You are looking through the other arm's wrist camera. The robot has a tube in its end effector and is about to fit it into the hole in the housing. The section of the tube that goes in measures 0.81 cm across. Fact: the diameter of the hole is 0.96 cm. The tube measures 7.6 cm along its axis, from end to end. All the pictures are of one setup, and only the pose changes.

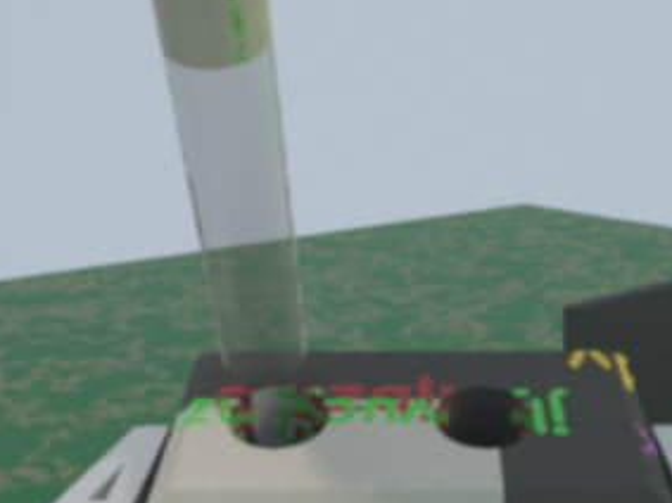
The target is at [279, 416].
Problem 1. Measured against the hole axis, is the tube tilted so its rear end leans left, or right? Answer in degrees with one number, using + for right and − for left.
-3

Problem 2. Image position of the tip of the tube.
[264, 354]

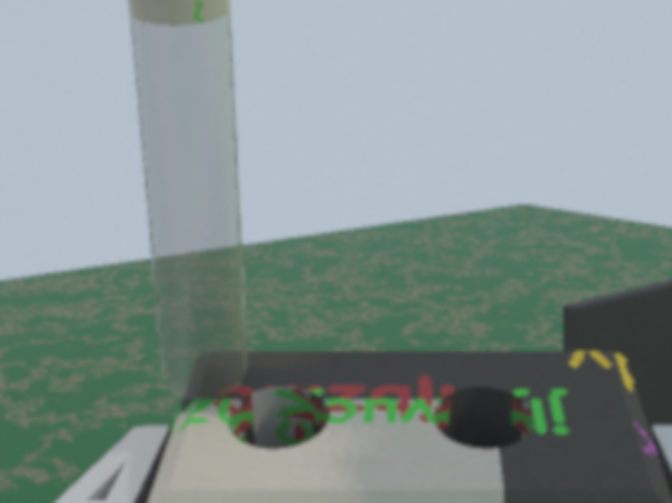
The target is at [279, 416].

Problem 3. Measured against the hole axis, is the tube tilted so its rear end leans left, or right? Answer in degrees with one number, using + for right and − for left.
1

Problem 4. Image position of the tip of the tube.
[205, 376]

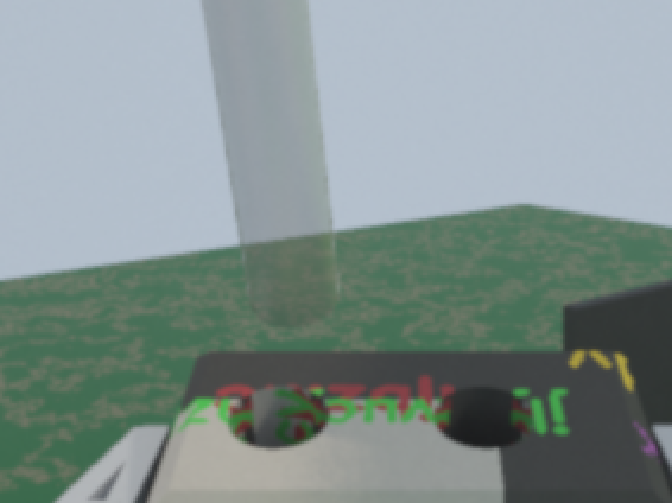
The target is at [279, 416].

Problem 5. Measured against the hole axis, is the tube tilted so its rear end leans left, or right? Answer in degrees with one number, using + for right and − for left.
-4

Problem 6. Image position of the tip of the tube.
[295, 303]

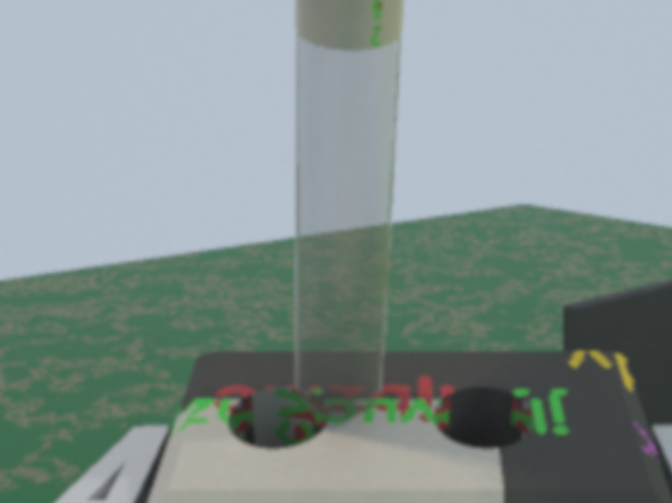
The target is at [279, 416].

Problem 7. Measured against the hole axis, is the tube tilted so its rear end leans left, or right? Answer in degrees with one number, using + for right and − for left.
2

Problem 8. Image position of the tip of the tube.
[339, 391]

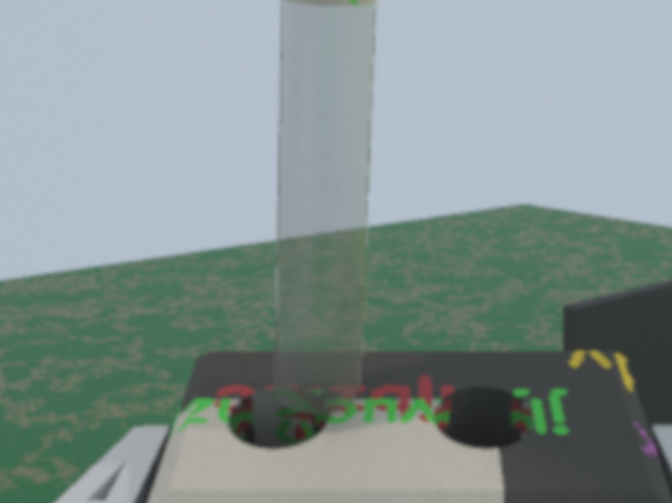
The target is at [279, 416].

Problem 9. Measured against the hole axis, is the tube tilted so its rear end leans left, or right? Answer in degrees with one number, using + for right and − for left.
4

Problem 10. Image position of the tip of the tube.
[317, 394]

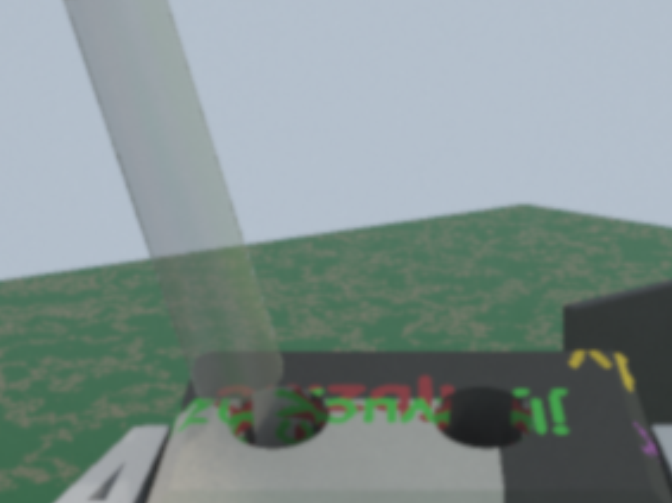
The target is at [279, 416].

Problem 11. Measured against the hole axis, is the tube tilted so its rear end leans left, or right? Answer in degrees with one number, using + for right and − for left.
-13

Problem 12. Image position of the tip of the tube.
[243, 386]

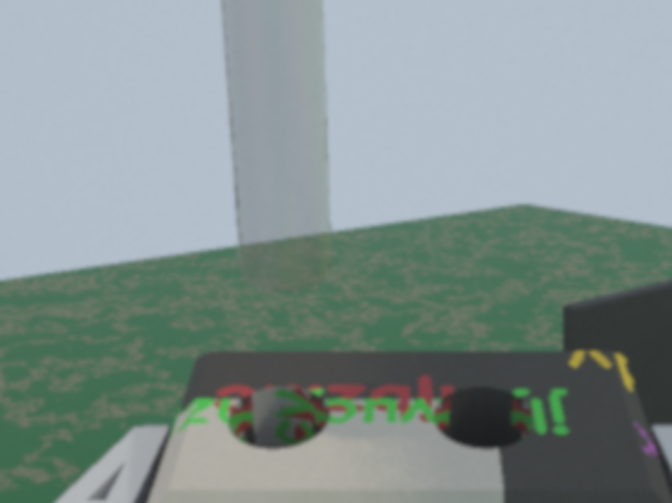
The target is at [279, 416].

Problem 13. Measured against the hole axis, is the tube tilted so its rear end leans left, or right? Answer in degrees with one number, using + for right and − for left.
0

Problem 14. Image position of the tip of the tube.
[286, 271]

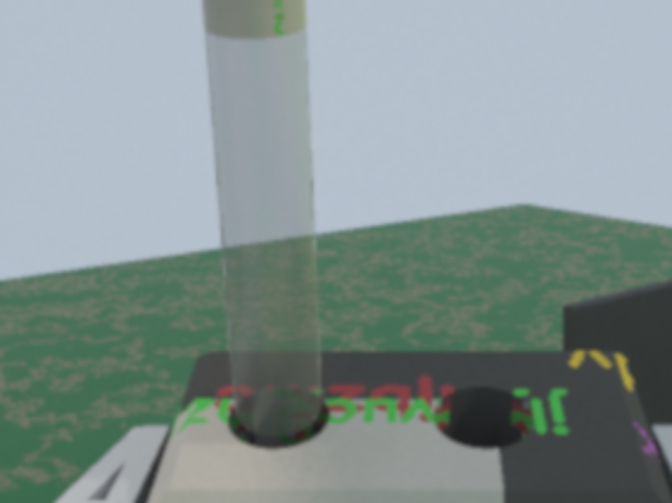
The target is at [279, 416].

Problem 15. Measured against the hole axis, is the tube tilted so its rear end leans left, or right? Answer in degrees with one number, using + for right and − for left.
0

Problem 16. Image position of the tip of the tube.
[278, 412]
